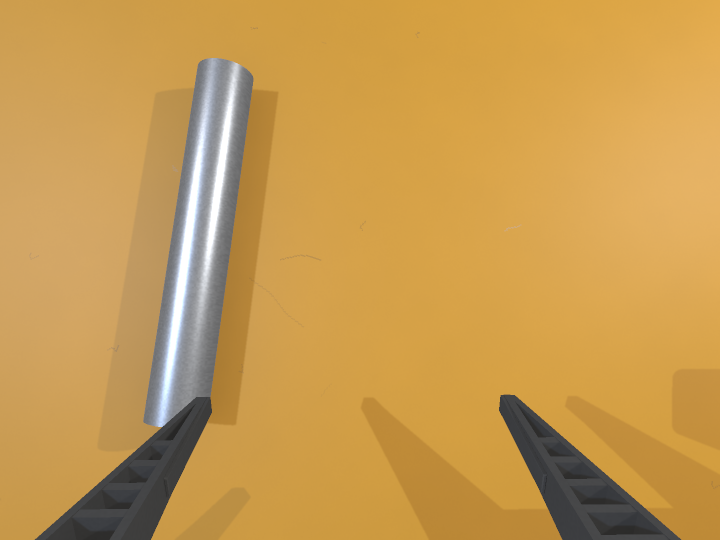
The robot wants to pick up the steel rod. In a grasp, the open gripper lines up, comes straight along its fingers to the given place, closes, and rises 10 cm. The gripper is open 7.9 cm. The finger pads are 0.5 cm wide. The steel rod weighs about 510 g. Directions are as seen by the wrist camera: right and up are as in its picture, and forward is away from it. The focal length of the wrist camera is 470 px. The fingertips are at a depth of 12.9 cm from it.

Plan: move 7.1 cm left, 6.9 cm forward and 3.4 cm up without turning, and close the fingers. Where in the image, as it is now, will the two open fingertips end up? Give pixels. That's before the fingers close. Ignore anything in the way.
(94, 277) and (283, 276)

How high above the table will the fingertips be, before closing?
0.9 cm

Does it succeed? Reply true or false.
true

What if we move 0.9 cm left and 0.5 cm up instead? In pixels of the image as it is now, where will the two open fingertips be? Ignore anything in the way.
(179, 385) and (467, 383)
